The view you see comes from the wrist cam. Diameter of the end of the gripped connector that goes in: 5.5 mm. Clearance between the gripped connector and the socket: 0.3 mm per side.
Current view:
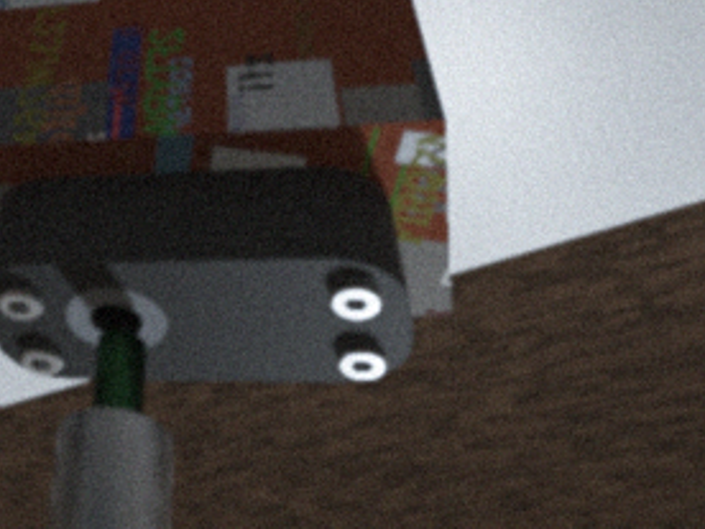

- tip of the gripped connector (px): [122, 336]
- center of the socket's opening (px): [116, 320]
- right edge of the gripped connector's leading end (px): [139, 339]
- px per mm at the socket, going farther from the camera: 5.3
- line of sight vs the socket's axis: 56 degrees
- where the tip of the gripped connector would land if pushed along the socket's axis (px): [123, 322]
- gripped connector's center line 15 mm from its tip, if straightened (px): [111, 474]
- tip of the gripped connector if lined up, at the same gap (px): [115, 334]
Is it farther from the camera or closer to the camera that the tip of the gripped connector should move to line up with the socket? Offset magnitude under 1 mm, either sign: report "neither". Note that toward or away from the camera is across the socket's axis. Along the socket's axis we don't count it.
neither
